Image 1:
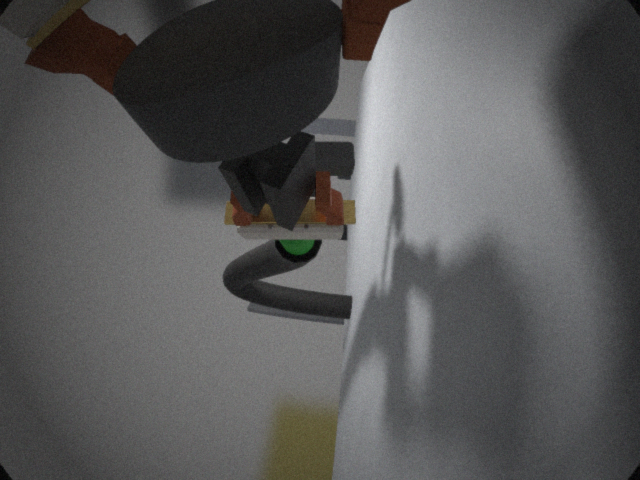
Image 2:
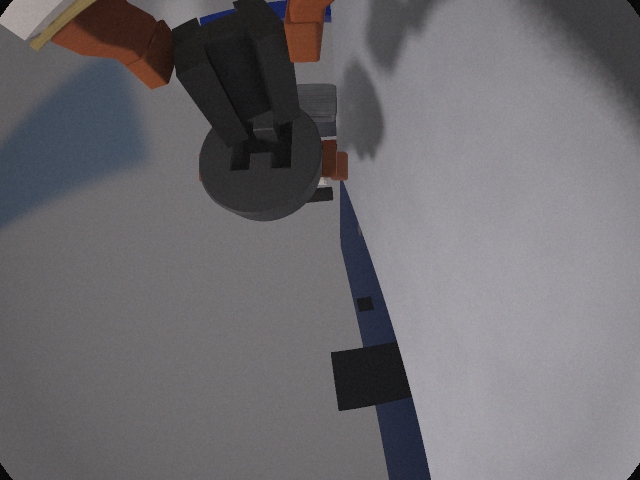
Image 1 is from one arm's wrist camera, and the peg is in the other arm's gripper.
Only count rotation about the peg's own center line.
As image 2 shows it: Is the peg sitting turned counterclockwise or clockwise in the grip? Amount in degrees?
counterclockwise, 24°

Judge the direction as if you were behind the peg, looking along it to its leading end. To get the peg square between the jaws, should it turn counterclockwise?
no
